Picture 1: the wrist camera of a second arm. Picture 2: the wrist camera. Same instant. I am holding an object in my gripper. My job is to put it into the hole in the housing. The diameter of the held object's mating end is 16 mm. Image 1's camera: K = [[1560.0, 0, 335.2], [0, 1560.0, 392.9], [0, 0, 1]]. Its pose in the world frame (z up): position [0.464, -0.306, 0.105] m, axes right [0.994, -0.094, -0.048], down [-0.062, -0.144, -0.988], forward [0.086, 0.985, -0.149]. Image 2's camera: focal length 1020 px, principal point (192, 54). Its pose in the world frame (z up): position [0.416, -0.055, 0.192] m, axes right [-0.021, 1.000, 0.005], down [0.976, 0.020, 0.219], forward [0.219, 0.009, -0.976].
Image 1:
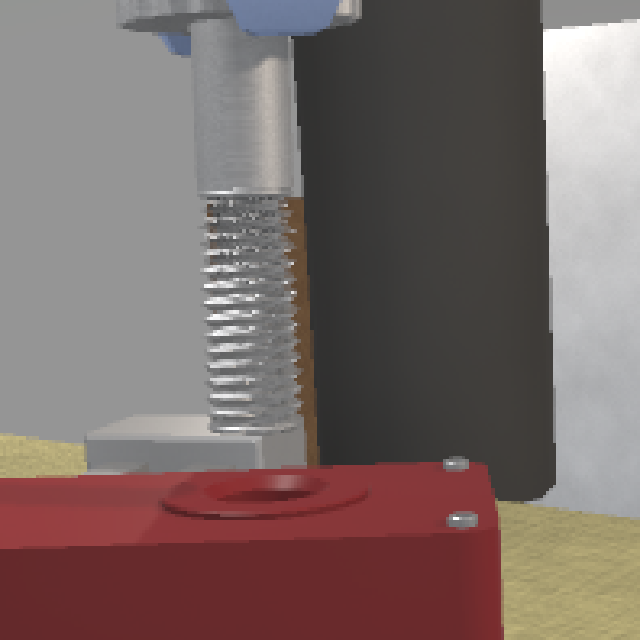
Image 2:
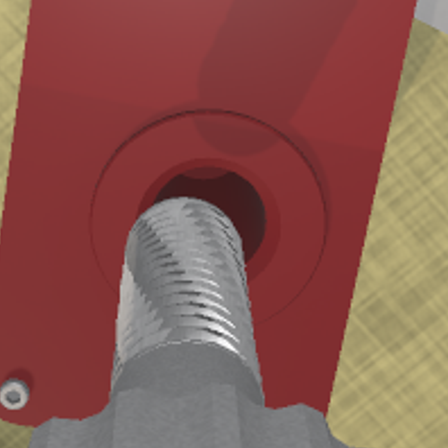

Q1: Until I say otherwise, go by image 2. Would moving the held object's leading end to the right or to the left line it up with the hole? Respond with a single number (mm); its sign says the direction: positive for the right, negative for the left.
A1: 3.6
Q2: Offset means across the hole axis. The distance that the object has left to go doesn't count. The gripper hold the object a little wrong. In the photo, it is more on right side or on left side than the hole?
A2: Left side
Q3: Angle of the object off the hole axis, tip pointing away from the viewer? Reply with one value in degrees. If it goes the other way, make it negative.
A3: -1.0
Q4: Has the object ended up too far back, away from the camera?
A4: No
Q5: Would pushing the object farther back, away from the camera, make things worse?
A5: No
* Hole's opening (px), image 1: (265, 488)
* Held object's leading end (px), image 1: (255, 428)
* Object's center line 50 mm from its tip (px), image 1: (242, 118)
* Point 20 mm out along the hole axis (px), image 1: (258, 369)
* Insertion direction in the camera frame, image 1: [0.05, 0.99, 0.15]
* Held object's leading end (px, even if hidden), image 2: (183, 248)
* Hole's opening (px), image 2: (208, 227)
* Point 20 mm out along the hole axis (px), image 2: (211, 287)
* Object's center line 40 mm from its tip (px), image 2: (186, 419)
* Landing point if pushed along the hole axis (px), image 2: (183, 218)
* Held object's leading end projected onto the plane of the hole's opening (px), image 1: (258, 493)
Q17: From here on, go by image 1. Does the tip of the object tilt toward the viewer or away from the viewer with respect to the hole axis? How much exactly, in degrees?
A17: Toward, 0.7 deg
